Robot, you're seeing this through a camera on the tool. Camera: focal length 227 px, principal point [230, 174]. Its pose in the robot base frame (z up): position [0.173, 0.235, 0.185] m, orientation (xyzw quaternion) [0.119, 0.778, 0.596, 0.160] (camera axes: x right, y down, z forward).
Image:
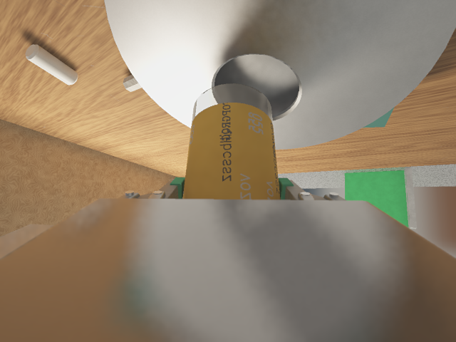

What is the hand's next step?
Tilt the gripped component's back end 9° left and 4° away from the camera, pivoting on its leading end. Shift the gripped component 15 mm right and 12 mm toward the camera. Then push it straight in.

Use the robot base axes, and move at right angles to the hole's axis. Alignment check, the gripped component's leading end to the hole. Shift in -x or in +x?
-x

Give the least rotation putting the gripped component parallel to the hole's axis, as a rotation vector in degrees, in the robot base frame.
[0, 9, 2]

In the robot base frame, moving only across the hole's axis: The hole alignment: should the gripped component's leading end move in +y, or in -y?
-y

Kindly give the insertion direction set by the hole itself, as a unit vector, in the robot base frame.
[0.02, 0.19, -0.98]
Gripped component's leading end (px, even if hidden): [232, 113]
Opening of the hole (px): [255, 94]
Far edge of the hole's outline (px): [249, 120]
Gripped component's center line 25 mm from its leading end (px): [232, 138]
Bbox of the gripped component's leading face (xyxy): [195, 84, 268, 135]
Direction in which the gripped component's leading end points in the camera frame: [0.01, -0.89, 0.46]
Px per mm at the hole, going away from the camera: 0.9
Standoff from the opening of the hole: 13 mm
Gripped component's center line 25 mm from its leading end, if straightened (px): [227, 138]
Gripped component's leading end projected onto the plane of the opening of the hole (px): [234, 101]
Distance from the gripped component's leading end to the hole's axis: 20 mm
